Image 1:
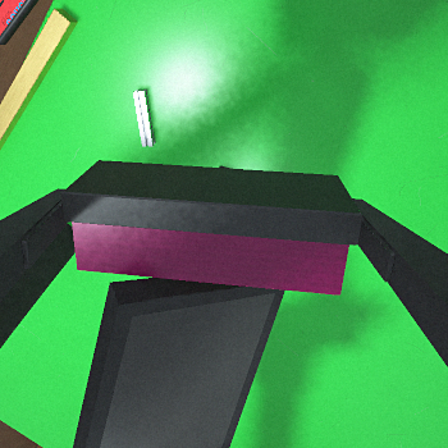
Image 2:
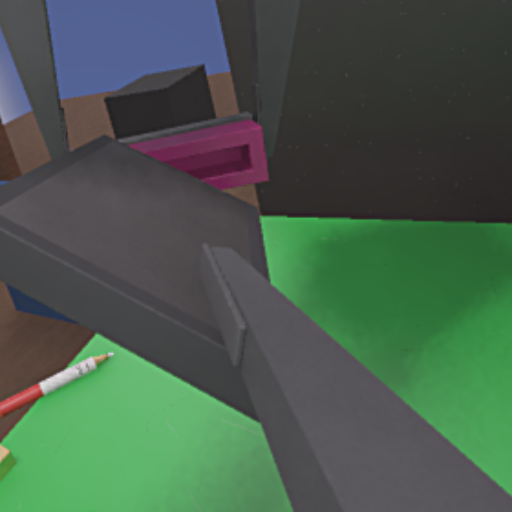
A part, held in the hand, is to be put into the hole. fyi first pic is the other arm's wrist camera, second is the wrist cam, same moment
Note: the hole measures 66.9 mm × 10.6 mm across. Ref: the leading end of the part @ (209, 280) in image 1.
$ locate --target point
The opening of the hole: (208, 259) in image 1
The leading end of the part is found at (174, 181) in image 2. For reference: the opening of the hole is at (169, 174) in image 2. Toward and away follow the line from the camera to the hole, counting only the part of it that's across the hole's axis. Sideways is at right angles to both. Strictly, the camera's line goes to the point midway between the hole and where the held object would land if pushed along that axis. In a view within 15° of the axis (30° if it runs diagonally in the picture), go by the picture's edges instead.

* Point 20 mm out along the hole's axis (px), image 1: (206, 307)
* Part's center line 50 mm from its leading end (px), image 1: (175, 396)
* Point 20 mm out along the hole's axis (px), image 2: (175, 188)
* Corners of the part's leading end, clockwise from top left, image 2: (104, 134), (258, 207), (246, 229), (95, 156)
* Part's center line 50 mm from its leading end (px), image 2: (154, 215)
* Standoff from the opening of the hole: 8.9 mm
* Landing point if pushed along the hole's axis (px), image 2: (171, 174)
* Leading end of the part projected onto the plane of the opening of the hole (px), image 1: (210, 258)
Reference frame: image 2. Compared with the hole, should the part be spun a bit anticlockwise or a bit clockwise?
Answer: anticlockwise
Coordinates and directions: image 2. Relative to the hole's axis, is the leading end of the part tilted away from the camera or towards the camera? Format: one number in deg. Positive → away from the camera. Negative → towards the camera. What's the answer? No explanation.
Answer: 9
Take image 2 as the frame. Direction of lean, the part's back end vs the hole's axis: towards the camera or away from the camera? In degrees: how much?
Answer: Towards, 9°
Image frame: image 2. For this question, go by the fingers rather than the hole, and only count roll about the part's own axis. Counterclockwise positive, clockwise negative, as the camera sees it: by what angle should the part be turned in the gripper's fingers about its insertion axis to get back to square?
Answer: 21°
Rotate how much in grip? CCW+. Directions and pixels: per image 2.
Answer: +21°
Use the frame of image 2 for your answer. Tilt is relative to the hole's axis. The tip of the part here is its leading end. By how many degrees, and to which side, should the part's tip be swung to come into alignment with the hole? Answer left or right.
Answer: 11 degrees, left
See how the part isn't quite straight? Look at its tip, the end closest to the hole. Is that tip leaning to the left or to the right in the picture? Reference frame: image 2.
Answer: Right
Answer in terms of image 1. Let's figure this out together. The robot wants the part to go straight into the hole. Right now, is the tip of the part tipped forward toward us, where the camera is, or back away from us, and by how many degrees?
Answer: Back away from us, 6 degrees.
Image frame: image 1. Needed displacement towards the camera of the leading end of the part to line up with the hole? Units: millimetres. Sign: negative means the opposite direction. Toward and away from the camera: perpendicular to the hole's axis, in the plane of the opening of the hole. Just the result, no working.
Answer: 0.4
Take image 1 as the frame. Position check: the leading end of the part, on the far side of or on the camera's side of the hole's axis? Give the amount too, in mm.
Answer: Far side, 0.4 mm
